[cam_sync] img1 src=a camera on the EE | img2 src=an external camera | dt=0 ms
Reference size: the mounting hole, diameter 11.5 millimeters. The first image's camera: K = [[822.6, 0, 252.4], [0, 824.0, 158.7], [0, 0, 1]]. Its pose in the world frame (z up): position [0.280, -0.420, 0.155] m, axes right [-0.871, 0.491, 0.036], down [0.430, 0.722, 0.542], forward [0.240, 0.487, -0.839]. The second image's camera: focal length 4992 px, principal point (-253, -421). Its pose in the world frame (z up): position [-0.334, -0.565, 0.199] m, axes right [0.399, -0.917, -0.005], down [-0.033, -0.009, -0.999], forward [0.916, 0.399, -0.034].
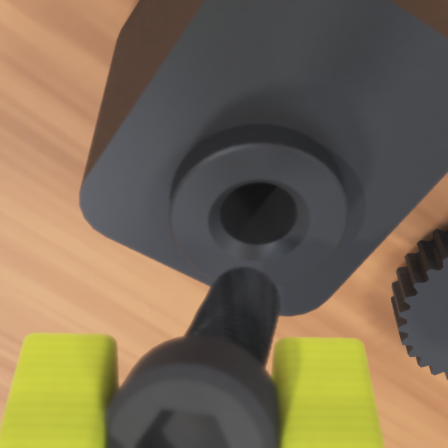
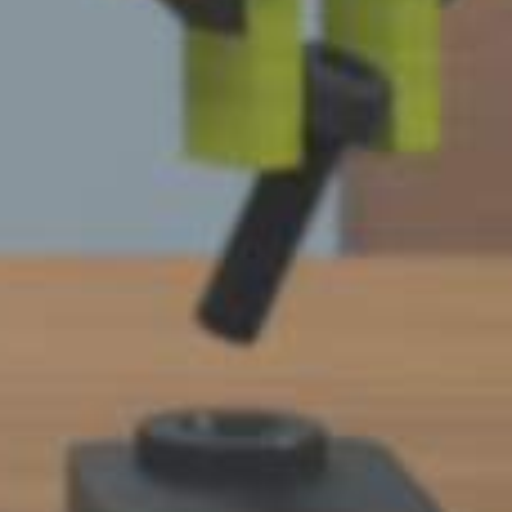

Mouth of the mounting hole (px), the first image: (259, 221)
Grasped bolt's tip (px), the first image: (244, 300)
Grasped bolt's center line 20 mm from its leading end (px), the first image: (223, 356)
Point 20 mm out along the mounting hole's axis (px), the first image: (265, 318)
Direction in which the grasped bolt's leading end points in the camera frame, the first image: [0.11, -0.14, 0.98]
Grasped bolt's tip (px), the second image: (224, 328)
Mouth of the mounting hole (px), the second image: (230, 424)
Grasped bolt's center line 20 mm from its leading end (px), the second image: (281, 204)
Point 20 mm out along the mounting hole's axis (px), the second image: (230, 280)
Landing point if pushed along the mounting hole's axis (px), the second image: (224, 418)
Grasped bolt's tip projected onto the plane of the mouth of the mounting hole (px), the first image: (242, 242)

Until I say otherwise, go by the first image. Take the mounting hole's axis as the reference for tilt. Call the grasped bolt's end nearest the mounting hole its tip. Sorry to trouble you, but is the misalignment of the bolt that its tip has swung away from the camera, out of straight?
Yes

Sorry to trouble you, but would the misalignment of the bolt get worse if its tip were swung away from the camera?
Yes

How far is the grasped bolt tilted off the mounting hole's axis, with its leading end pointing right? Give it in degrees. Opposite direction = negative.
7

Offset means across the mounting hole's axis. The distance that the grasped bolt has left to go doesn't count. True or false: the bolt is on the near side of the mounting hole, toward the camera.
False

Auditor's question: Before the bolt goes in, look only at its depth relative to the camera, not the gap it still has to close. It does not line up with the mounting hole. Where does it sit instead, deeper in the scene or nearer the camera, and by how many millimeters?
Deeper in the scene, 4 mm
